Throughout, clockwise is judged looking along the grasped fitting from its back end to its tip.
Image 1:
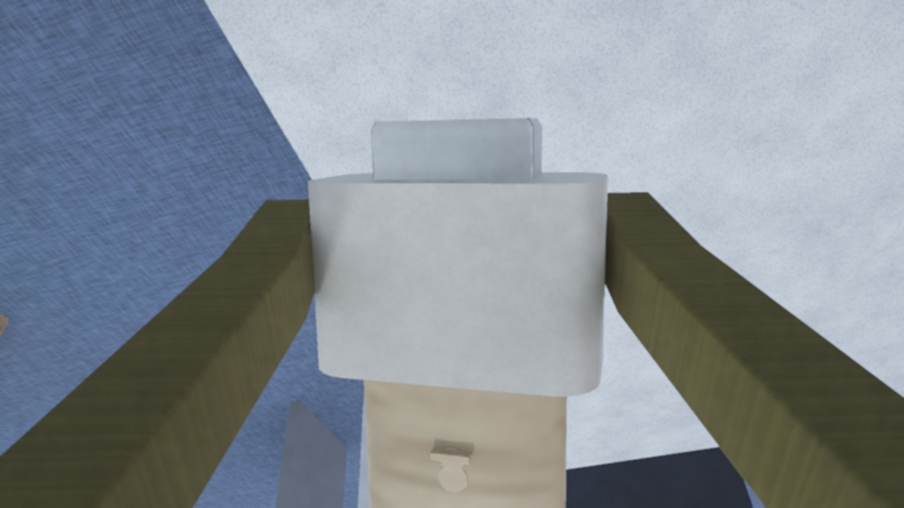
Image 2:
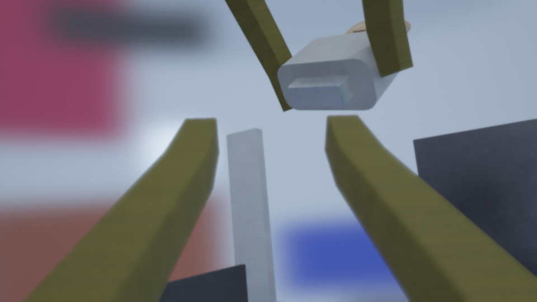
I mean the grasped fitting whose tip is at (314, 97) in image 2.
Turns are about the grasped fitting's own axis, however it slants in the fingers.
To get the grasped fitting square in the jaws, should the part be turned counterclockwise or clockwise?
clockwise
